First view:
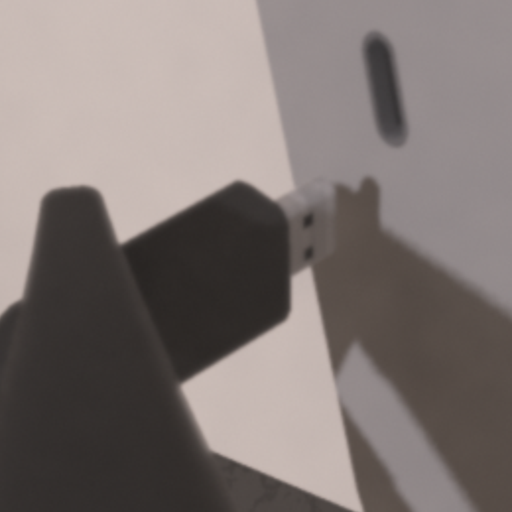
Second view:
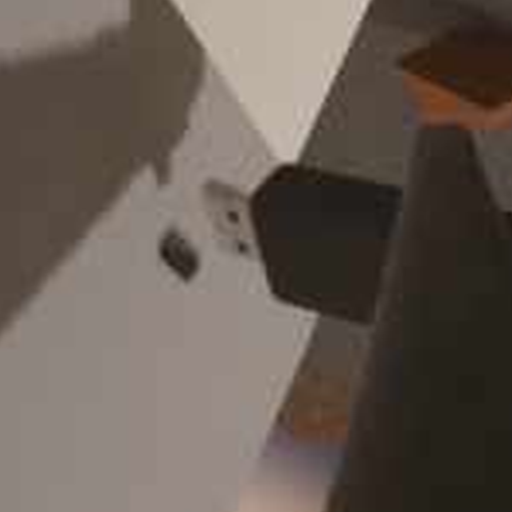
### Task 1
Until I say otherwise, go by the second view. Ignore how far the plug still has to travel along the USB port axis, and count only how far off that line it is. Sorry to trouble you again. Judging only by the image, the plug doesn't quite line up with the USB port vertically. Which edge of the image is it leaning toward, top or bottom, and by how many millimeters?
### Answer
Top, 4.7 mm
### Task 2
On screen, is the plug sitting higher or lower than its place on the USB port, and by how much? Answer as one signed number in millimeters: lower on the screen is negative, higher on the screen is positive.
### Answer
+4.7 mm
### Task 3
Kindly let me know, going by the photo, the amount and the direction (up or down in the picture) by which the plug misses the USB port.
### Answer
Up, 4.7 mm
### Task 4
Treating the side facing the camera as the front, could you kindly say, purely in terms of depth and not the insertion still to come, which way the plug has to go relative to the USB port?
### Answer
Toward the back
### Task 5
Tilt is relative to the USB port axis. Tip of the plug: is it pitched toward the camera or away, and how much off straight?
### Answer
Away, 8°
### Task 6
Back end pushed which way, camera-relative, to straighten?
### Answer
Away from the camera.
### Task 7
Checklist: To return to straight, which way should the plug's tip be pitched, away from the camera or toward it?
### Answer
The tip should be pitched 8° toward the camera.
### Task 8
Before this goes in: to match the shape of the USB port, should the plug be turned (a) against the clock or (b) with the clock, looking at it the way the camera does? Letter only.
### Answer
a
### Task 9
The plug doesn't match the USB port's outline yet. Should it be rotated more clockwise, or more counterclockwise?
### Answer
It should be rotated more counterclockwise.
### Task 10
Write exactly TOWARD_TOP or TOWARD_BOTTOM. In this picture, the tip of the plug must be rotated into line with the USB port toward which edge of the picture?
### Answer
TOWARD_TOP
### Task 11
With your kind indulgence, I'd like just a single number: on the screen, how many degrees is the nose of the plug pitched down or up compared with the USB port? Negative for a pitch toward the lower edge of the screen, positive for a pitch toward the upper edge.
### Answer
-2°
